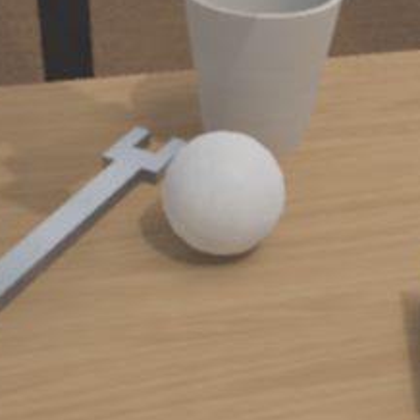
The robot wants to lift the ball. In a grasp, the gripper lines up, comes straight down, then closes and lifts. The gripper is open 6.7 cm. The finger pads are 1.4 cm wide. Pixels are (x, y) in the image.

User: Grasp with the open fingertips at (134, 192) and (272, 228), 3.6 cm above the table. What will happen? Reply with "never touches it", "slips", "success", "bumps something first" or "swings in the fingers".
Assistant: slips
